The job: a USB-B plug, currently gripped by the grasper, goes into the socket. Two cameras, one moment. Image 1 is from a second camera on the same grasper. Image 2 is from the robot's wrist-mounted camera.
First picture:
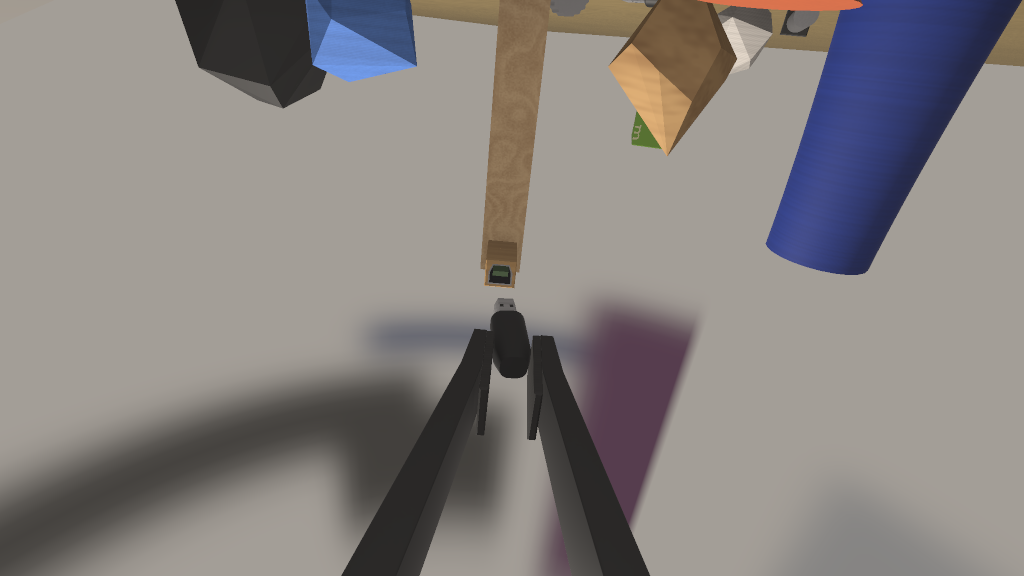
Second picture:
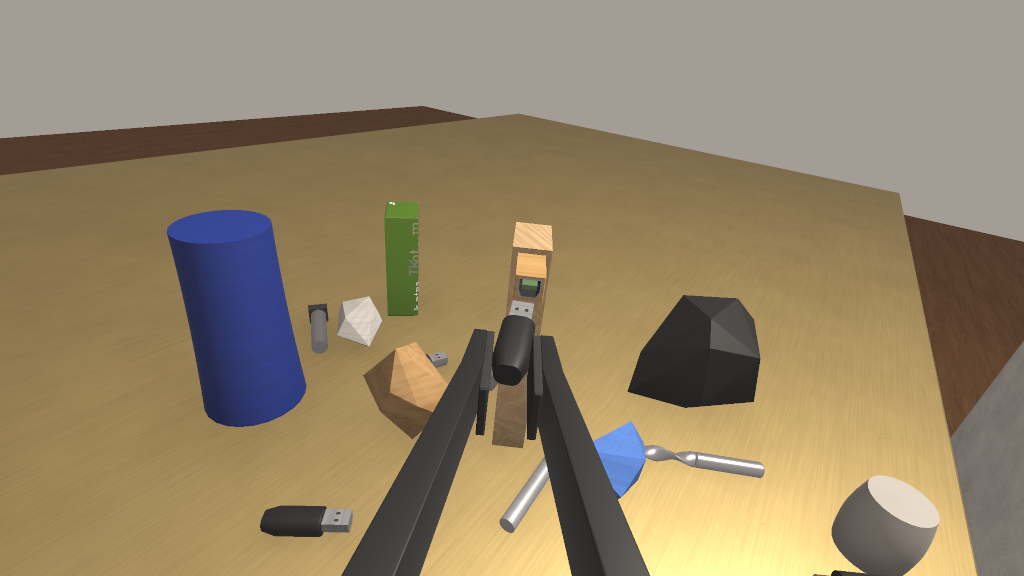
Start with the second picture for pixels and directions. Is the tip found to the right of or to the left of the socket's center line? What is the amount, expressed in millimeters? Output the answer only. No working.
Left, 2 mm

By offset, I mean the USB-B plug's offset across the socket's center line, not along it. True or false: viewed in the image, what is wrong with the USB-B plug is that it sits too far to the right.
False

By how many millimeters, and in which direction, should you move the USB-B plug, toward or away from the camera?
3 mm away from the camera

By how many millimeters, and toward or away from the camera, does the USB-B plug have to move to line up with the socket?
3 mm away from the camera.

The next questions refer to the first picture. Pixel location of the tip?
(504, 306)

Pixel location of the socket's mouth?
(500, 274)

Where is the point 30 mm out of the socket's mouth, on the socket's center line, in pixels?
(498, 311)

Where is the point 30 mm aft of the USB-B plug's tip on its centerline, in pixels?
(511, 352)

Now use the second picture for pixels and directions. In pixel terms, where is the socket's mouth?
(529, 288)

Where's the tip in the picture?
(522, 309)

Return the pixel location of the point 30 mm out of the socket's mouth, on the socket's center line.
(527, 327)

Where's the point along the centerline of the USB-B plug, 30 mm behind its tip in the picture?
(511, 358)

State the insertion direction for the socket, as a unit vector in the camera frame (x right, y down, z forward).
[0.06, -0.47, 0.88]

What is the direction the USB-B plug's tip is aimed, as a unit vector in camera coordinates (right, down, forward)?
[0.14, -0.48, 0.86]

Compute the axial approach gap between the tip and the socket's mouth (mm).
22 mm

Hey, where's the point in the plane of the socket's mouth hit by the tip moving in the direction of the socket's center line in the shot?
(524, 282)

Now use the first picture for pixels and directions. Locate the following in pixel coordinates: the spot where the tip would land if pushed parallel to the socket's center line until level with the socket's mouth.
(505, 280)
